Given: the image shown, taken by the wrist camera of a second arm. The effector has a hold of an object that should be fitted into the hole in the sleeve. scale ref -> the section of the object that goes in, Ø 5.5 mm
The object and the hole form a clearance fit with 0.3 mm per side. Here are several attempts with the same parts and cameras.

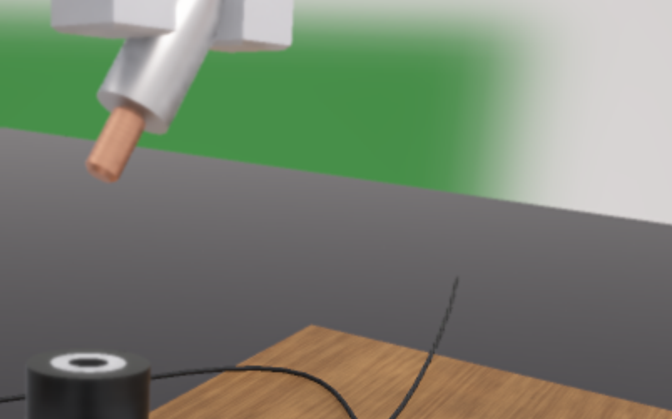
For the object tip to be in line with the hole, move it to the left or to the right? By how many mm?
1.2 mm left
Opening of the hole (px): [88, 362]

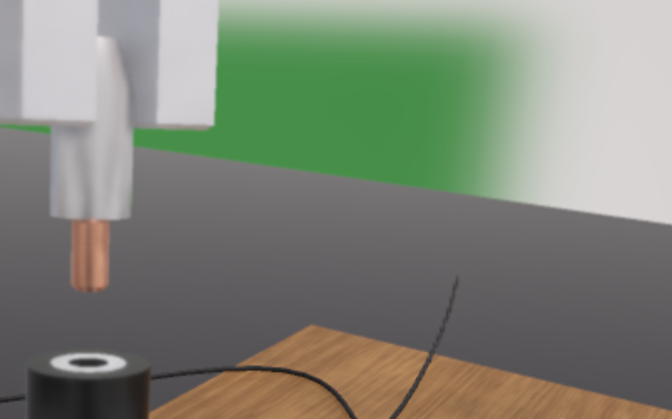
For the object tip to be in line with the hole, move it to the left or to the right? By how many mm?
0.0 mm
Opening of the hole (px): [88, 362]

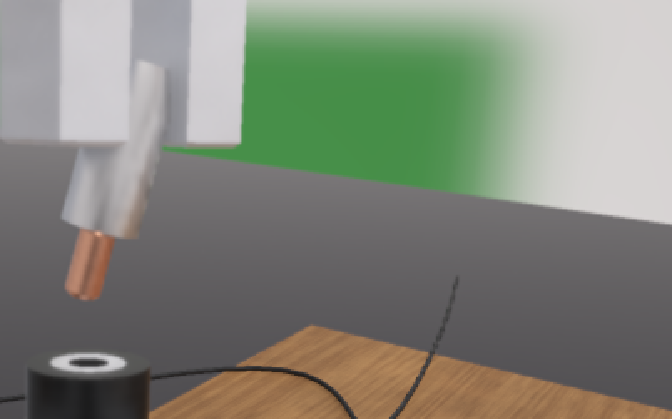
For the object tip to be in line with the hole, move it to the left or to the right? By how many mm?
1.3 mm right
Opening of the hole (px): [88, 362]

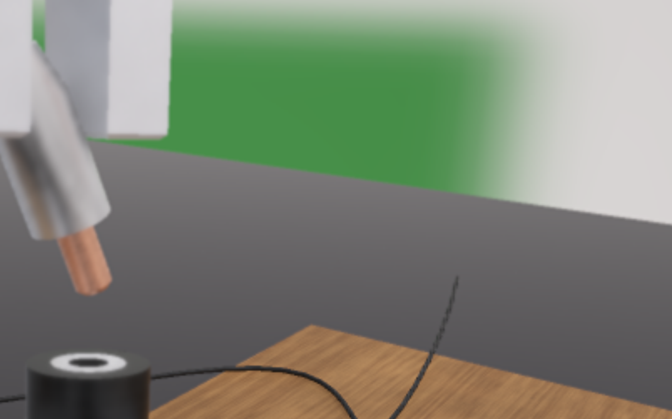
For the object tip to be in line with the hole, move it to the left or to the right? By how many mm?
0.9 mm left
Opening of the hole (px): [88, 362]

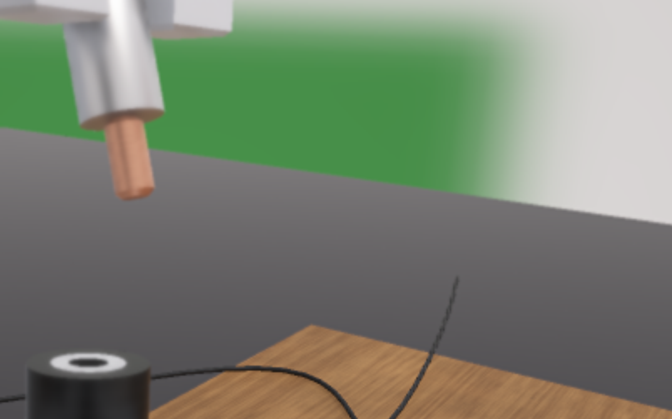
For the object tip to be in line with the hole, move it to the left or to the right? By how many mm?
6.4 mm left
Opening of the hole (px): [88, 362]

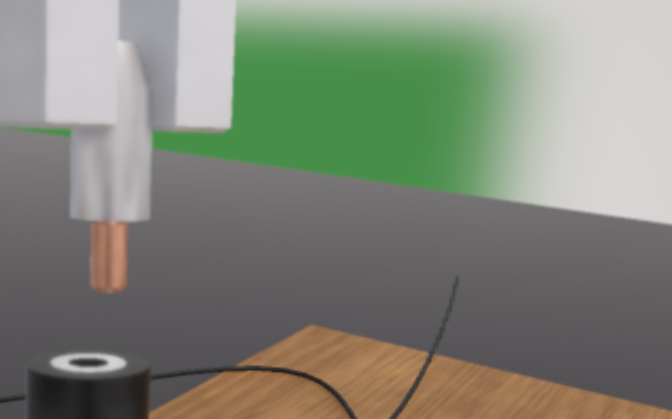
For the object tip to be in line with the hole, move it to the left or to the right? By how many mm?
2.8 mm left
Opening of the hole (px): [88, 362]
